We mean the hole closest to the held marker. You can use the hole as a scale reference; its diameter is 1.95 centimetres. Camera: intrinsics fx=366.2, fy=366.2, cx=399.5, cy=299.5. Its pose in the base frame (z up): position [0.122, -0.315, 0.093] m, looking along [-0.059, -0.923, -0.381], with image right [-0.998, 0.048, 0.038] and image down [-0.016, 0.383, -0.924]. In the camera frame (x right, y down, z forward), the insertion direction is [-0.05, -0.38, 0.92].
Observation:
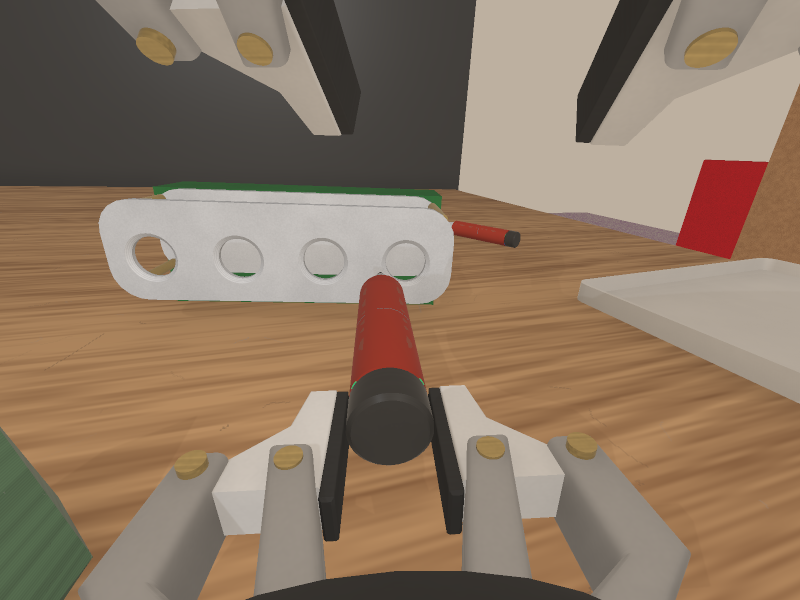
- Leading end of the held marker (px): [380, 273]
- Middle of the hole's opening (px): [405, 263]
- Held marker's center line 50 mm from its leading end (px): [382, 313]
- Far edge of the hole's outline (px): [407, 282]
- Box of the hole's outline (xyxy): [385, 244, 425, 282]
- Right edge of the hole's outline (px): [425, 261]
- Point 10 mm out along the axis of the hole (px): [407, 270]
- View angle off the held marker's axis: 16.1°
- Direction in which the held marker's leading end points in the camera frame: [-0.07, -0.35, 0.94]
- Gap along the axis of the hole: 5.5 mm
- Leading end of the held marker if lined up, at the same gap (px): [406, 267]
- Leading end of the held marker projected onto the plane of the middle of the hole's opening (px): [380, 270]
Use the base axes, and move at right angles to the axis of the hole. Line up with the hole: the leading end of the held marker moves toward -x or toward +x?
-x
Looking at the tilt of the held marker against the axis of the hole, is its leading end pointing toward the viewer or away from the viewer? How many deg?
Away, 2.2°
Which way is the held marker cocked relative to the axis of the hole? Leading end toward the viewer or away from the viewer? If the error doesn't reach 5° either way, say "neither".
neither
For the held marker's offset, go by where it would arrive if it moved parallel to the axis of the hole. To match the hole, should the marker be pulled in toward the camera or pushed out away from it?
Pulled in
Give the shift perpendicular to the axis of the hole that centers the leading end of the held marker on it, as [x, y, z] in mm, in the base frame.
[-12.3, 0.0, 3.4]
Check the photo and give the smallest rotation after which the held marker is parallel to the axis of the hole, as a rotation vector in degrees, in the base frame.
[-2, 0, -1]
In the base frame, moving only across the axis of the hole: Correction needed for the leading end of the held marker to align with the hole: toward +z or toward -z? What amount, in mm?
+z, 3.4 mm
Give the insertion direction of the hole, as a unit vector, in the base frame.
[0.00, -1.00, 0.00]
